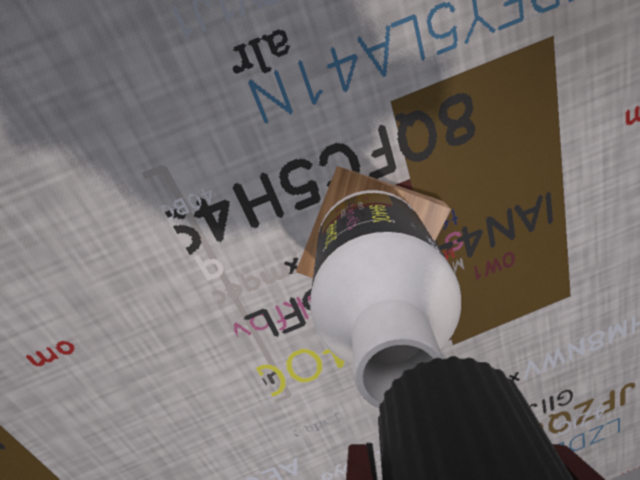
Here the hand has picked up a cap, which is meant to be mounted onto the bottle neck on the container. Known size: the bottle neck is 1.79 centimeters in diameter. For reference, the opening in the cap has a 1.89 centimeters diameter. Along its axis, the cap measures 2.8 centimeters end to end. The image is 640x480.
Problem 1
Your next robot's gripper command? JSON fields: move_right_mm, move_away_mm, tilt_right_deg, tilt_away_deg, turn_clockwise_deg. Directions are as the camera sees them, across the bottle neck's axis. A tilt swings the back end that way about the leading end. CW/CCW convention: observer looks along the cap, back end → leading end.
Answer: {"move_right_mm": -6.5, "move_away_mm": 0.0, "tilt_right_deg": 2, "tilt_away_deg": 4, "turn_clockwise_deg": 0}
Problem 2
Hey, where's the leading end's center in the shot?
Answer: (451, 419)
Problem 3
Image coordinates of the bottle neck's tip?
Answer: (400, 376)
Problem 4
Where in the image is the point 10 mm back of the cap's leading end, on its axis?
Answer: (466, 470)
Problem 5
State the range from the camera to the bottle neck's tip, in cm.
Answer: 8.6 cm
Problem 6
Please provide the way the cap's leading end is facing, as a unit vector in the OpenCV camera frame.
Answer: [0.08, -0.29, 0.95]
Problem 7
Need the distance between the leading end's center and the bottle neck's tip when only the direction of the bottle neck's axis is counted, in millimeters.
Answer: 12.8 mm
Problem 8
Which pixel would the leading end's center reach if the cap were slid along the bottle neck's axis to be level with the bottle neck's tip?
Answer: (433, 369)
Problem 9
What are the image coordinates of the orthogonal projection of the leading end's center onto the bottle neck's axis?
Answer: (412, 428)
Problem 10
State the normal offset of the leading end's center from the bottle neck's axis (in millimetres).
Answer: 6.5 mm
